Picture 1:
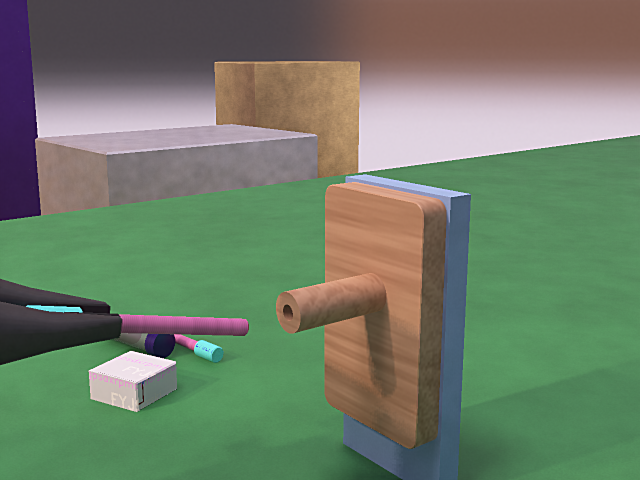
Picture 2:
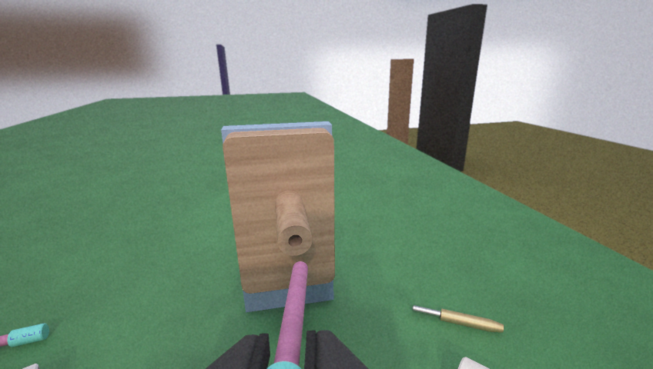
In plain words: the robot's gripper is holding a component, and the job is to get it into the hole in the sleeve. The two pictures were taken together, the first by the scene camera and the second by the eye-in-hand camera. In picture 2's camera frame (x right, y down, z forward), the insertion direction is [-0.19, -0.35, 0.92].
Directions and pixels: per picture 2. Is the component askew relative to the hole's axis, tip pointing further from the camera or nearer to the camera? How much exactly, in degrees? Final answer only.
Further, 12 degrees
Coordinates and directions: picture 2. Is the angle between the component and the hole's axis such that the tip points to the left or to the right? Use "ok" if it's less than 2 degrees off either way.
Right
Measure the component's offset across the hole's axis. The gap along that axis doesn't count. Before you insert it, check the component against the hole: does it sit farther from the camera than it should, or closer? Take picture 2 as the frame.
Farther
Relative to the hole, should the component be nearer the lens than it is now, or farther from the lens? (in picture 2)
Nearer
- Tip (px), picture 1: (246, 327)
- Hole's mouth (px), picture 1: (287, 312)
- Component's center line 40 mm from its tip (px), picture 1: (133, 324)
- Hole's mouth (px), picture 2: (295, 240)
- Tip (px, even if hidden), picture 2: (300, 267)
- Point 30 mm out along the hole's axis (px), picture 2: (302, 283)
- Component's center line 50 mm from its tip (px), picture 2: (287, 356)
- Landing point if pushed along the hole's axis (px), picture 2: (296, 243)
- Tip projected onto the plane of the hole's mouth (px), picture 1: (288, 317)
